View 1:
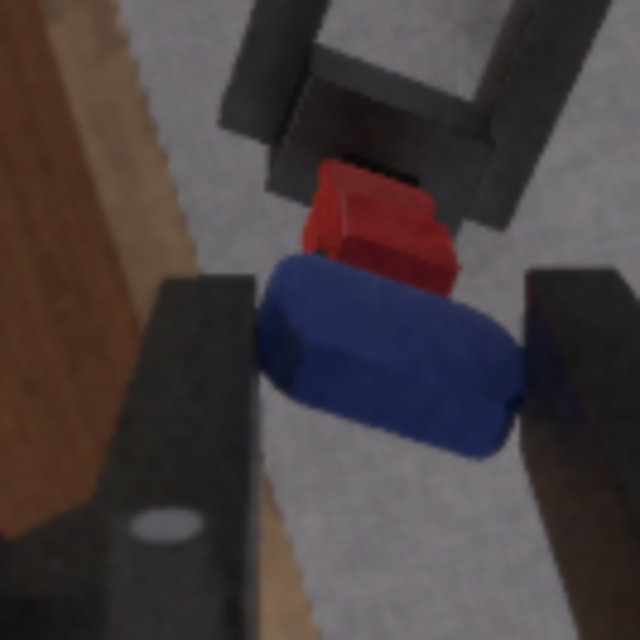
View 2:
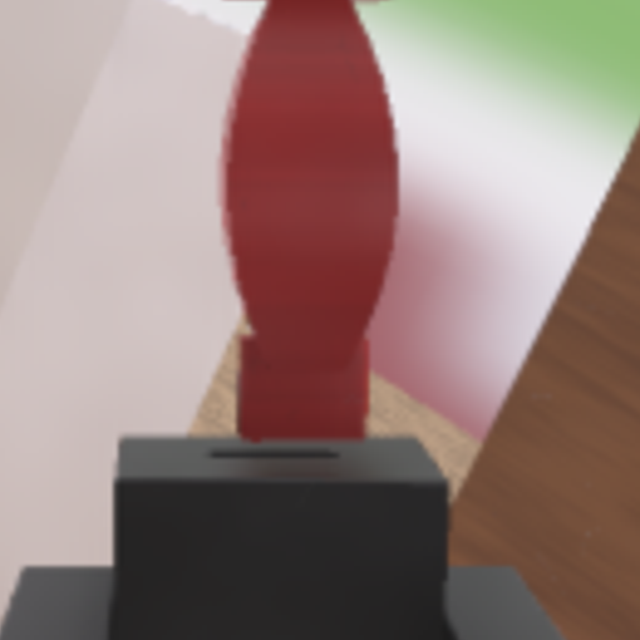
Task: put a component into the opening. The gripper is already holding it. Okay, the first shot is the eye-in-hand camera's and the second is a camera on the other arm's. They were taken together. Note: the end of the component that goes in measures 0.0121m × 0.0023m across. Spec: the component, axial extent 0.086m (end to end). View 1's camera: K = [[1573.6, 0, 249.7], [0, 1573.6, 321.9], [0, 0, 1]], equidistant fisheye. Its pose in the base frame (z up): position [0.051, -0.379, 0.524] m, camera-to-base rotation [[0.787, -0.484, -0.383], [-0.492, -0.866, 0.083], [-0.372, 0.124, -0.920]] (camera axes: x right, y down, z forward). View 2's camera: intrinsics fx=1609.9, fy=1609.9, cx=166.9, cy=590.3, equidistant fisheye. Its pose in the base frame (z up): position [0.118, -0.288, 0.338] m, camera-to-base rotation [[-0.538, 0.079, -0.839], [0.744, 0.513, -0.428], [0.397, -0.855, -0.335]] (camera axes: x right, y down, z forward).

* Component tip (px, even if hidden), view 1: (359, 178)
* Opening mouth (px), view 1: (380, 173)
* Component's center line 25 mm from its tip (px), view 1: (368, 225)
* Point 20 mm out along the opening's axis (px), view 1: (388, 210)
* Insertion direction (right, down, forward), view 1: [0.03, -0.34, 0.94]
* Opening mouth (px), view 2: (273, 454)
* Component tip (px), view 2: (302, 439)
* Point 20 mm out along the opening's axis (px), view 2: (275, 235)
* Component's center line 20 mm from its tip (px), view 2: (306, 223)
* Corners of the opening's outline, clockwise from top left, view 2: (205, 451), (337, 451), (340, 457), (206, 457)
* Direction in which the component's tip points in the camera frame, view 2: [0.00, 0.95, 0.31]
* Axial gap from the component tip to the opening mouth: 1.1 mm
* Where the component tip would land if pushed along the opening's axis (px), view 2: (302, 450)
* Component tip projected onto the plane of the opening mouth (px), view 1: (359, 176)

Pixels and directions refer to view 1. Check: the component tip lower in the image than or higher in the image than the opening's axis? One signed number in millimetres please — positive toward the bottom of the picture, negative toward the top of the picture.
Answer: 0.5

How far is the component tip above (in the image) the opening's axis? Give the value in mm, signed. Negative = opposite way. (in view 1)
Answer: -0.5

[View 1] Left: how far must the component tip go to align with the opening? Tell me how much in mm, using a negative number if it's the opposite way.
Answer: -3.2

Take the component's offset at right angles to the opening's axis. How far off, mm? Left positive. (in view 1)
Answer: 3.2 mm

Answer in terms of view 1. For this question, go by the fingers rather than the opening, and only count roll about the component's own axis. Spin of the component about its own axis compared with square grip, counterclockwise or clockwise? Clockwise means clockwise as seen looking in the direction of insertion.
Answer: Clockwise

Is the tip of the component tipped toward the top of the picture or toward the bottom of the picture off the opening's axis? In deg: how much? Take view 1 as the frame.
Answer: 0°

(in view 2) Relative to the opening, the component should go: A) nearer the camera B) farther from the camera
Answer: A

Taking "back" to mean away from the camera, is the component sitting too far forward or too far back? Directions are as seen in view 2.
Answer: too far back
